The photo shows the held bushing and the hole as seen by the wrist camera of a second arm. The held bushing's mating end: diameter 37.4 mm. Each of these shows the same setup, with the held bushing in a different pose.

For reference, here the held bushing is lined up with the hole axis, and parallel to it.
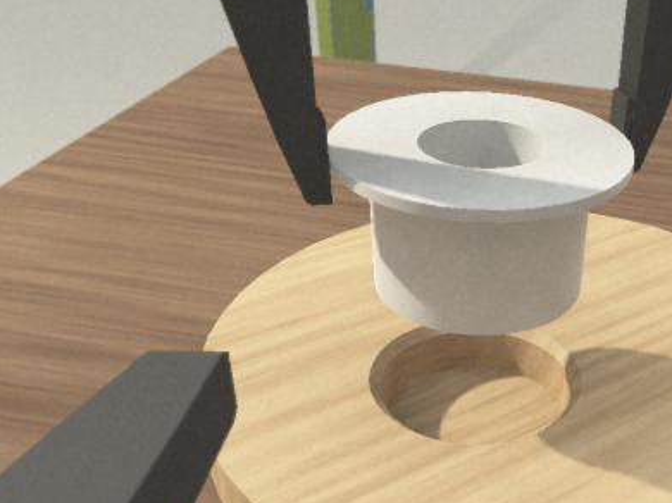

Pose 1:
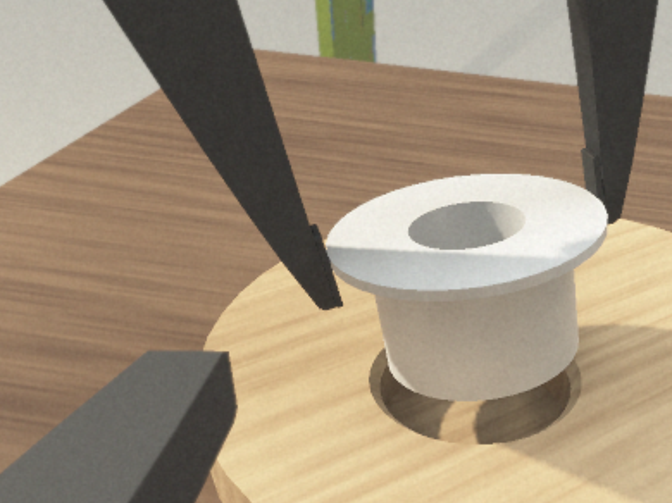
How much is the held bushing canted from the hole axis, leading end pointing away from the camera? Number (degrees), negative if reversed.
-3
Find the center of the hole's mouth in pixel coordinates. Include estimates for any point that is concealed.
(476, 375)
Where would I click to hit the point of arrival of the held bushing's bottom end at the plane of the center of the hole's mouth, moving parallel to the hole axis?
(482, 367)

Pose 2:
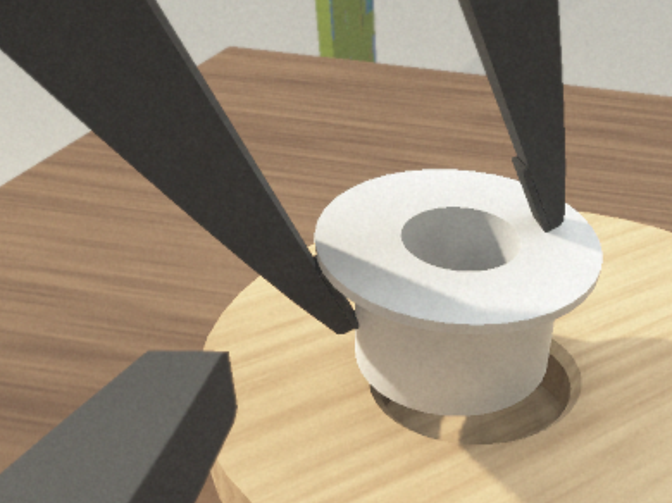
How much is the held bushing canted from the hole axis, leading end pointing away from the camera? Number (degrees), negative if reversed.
4
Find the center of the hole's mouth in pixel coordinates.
(476, 375)
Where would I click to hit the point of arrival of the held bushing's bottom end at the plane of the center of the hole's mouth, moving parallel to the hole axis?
(452, 368)

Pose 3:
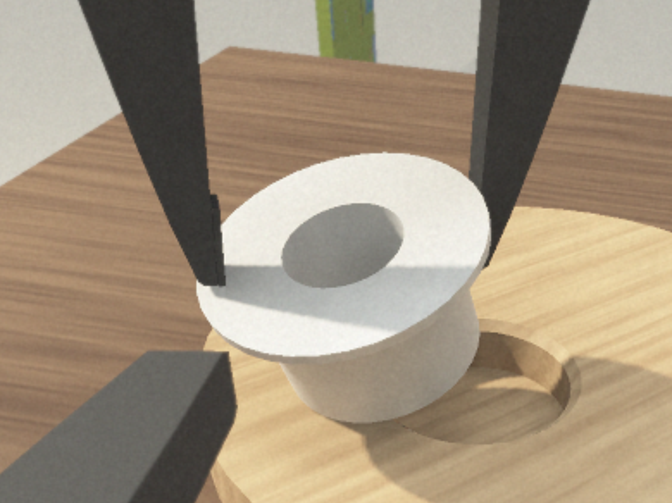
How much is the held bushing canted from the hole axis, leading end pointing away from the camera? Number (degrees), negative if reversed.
13
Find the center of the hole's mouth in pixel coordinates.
(476, 375)
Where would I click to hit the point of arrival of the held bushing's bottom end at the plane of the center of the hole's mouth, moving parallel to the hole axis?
(385, 370)

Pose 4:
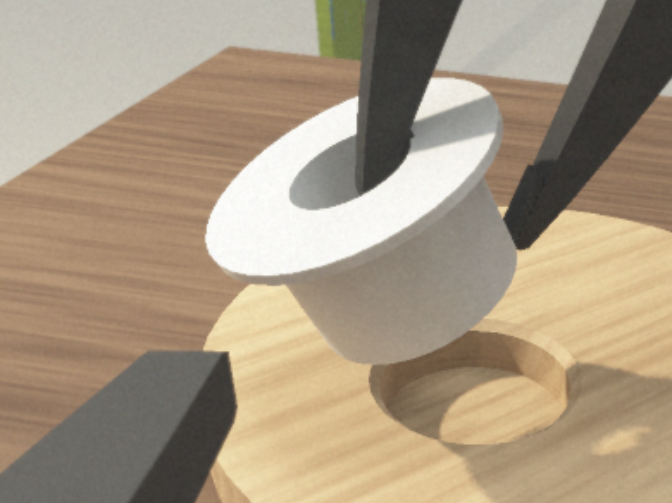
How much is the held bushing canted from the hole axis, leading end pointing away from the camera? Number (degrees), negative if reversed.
7
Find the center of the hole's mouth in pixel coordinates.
(476, 375)
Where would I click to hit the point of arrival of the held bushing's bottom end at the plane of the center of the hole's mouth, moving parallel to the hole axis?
(420, 386)

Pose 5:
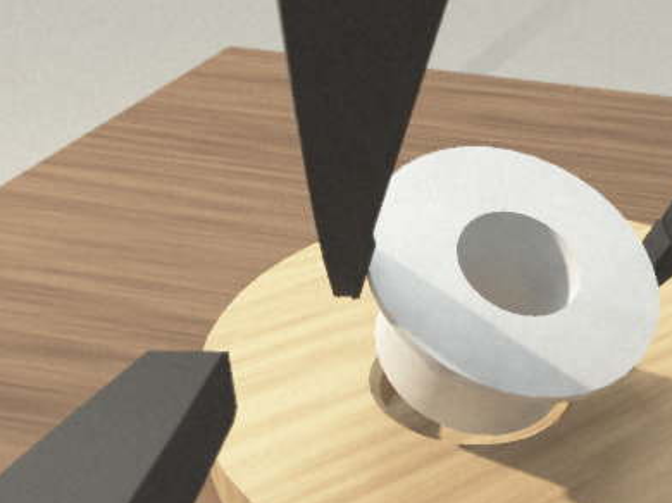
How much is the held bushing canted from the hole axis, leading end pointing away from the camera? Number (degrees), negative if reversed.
22
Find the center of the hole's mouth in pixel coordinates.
(476, 375)
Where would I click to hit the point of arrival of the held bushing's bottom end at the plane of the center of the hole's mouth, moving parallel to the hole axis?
(474, 387)

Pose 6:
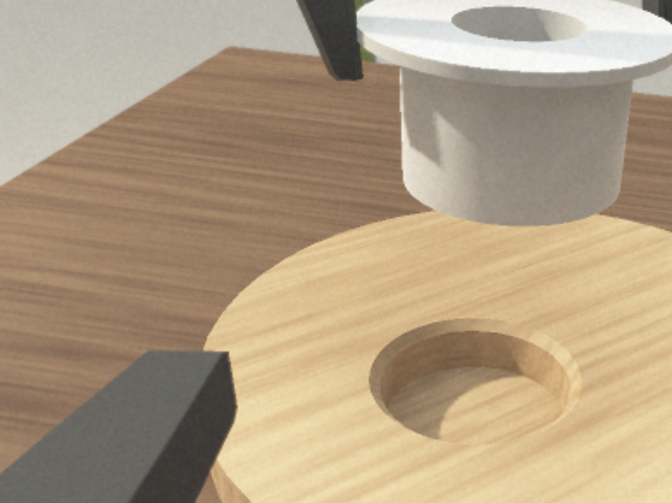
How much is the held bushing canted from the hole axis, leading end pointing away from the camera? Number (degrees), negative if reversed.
-1
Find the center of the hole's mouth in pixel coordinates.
(476, 375)
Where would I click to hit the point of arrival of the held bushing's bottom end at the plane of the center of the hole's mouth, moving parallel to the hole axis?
(503, 367)

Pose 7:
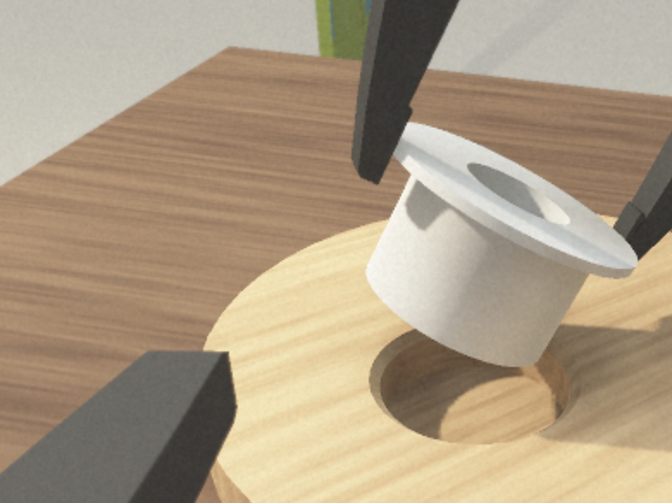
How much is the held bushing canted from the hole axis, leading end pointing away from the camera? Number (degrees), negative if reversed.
-10
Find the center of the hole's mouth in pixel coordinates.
(476, 375)
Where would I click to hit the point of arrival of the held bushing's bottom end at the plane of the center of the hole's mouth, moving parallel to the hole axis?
(455, 359)
